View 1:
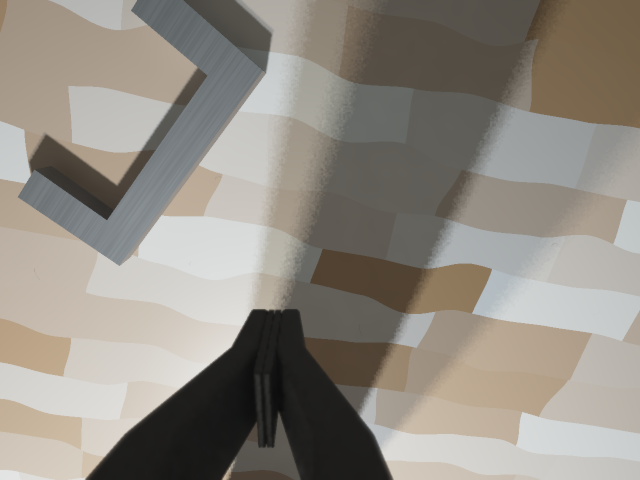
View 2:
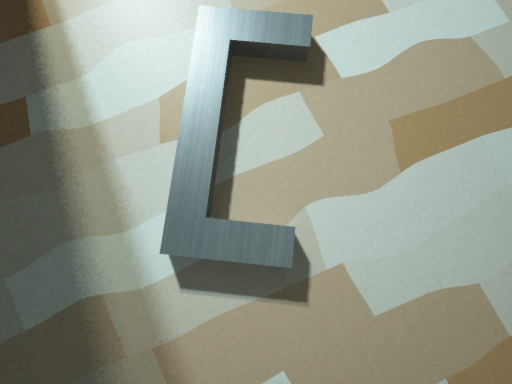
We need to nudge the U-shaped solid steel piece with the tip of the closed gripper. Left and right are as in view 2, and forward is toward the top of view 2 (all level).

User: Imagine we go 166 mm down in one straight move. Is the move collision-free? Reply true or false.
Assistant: false
